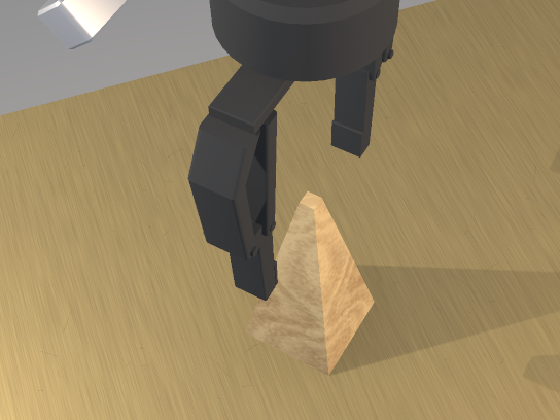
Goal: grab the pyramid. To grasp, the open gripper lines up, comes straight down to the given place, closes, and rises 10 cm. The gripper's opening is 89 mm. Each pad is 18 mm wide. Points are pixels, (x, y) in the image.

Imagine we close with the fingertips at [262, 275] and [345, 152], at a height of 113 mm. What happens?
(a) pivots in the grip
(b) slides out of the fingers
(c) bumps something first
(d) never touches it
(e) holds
e
